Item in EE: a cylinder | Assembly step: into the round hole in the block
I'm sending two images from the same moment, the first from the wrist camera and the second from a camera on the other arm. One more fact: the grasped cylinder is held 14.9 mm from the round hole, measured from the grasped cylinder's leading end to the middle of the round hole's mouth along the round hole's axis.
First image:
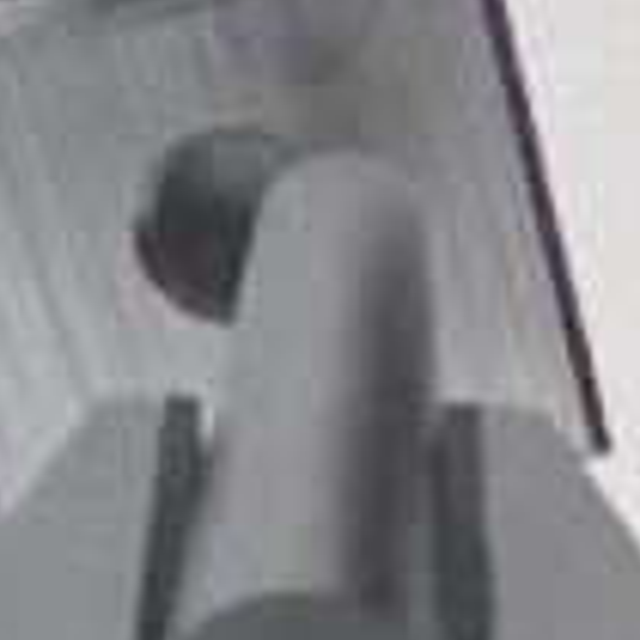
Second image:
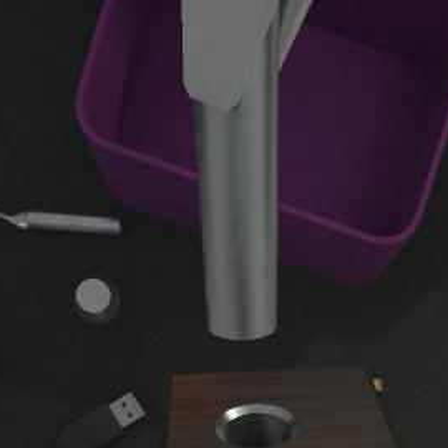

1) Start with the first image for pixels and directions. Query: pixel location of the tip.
(345, 242)
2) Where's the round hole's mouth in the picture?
(236, 229)
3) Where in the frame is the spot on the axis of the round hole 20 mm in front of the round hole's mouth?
(215, 323)
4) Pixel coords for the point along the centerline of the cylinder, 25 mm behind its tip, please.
(331, 388)
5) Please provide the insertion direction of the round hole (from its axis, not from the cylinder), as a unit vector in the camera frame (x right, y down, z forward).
[0.04, -0.40, 0.91]
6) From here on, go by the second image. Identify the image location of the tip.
(242, 325)
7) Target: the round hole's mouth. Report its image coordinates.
(257, 425)
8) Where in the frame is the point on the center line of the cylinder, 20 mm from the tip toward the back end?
(238, 202)
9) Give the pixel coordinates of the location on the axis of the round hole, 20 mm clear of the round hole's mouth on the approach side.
(253, 316)
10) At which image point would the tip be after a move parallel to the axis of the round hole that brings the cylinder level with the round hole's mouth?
(246, 400)
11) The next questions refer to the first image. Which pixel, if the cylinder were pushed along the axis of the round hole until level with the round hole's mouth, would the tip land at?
(350, 178)
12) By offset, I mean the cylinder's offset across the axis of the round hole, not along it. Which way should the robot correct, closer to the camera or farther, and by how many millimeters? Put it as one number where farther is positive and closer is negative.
+5.0 mm
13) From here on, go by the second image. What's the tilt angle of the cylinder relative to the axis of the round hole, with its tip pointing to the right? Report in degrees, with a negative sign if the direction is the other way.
-0.9
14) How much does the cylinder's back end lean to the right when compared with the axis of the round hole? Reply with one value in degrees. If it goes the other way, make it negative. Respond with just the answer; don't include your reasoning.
0.9
